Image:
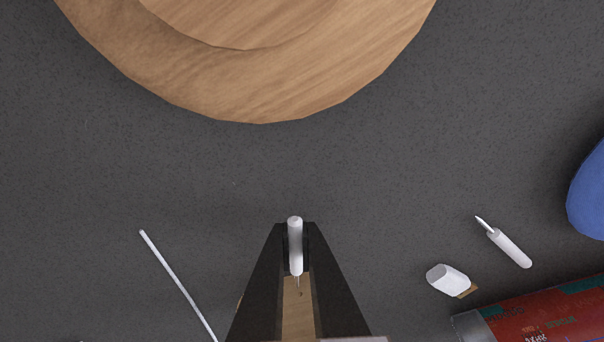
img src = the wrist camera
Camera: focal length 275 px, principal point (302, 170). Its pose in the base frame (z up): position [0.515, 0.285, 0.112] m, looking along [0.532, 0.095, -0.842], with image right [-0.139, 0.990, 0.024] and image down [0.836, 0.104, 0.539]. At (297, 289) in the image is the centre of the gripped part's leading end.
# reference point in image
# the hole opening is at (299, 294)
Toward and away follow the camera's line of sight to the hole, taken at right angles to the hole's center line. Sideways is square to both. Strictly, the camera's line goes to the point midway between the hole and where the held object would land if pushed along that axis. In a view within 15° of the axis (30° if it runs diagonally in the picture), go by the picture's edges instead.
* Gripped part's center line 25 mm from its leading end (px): (296, 264)
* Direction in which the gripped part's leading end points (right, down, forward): [0.01, 0.79, 0.62]
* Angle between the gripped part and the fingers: 66°
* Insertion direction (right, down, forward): [0.33, 0.79, 0.52]
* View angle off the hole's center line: 38°
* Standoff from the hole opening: 2.2 mm
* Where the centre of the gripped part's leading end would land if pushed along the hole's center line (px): (298, 291)

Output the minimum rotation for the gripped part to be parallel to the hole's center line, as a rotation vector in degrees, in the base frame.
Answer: [3, -5, 19]

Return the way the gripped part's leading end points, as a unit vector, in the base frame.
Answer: [0.98, 0.15, -0.10]

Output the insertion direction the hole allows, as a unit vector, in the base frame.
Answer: [0.89, 0.46, 0.00]

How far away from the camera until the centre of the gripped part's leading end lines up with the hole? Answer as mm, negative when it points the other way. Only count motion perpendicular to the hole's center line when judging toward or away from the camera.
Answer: -2.3

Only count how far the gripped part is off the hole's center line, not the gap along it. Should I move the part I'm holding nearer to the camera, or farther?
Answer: I should move it nearer.

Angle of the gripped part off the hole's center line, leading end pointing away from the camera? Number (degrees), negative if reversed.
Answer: +13
